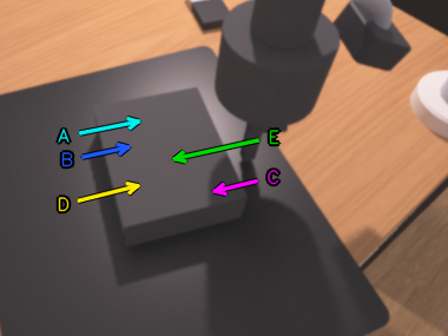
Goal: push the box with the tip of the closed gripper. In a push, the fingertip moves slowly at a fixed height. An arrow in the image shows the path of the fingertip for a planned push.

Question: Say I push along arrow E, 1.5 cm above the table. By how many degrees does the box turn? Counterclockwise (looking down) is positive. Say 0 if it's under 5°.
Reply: 0
